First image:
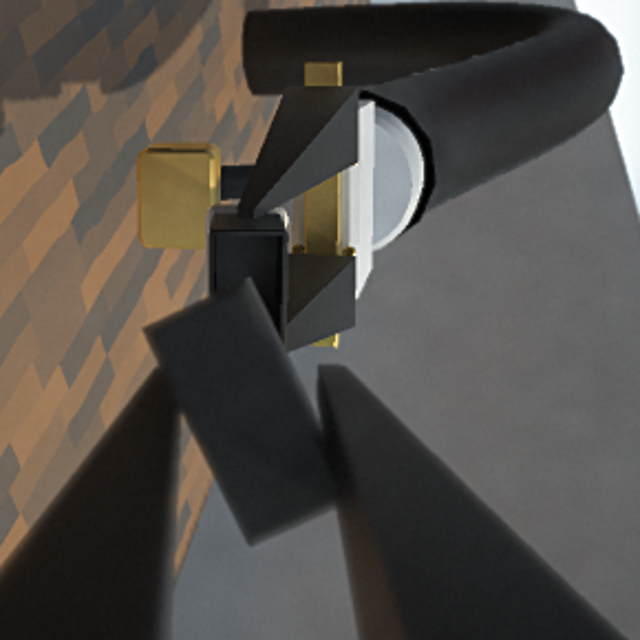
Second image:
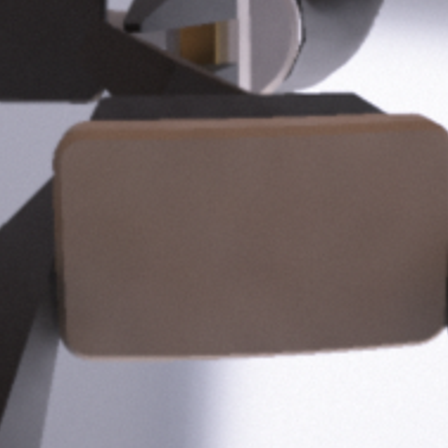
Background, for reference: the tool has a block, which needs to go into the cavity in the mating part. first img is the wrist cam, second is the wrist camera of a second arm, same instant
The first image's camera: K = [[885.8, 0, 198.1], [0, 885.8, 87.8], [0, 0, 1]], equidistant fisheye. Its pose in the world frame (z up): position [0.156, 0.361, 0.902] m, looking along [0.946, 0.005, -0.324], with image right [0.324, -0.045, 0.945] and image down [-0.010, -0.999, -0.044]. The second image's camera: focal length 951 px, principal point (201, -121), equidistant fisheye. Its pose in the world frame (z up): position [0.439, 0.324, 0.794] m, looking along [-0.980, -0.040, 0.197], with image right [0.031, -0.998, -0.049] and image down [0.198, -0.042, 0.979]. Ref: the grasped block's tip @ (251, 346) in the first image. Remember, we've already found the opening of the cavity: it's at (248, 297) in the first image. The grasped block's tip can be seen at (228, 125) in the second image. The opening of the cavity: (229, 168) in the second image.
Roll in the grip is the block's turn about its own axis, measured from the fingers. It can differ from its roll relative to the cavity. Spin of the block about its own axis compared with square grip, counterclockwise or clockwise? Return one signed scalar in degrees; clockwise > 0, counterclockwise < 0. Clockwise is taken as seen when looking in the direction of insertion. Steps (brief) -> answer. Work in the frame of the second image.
Across its tip, its midline runs from (215, 152) to (241, 97)
Square in the fingers, that would run from (228, 155) to (228, 94)
So it's rolled about 26° counterclockwise
Final answer: -26
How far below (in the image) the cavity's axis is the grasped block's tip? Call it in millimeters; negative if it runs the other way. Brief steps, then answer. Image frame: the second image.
Tip at (228, 125), cavity at (229, 168)
Gap along the axis ≈ 31.4 mm
Pushed straight in, it lands at (247, 168)
Its miss has a component of 0.5 px down in the image
Scale that way ≈ 8.29 px/mm
Offset = 0.5 / 8.29 = 0.1 mm
Final answer: +0.1
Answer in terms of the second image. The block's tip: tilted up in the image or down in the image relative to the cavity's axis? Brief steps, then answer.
Tip at (228, 125)
50 mm back along its center line: (159, 79)
If it were straight, that would be at (210, 84)
The difference has a component of 6.6 px up in the image
At about 4.93 px/mm, that's 6.6 / 4.93 = 1.3 mm
Its tail end leans asin(1.3 / 50) = 1° that way, so its tip points down in the image
Final answer: down
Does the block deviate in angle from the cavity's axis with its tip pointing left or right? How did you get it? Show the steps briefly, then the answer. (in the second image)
Tip at (228, 125)
50 mm back along its center line: (159, 79)
If it were straight, that would be at (210, 84)
The difference has a component of 51.1 px left
At about 5.0 px/mm, that's 51.1 / 5.0 = 10.2 mm
Its tail end leans asin(10.2 / 50) = 12° that way, so its tip points right
Final answer: right
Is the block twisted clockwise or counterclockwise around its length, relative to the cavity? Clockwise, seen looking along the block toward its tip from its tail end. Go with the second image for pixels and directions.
counterclockwise
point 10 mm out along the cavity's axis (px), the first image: (249, 308)
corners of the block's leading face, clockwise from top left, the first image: (203, 303), (248, 282), (299, 387), (254, 408)
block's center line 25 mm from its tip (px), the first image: (250, 358)
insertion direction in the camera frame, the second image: [0.04, -0.09, -0.99]
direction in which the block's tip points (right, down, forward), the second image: [0.25, -0.06, -0.97]
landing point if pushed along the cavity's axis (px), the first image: (248, 306)
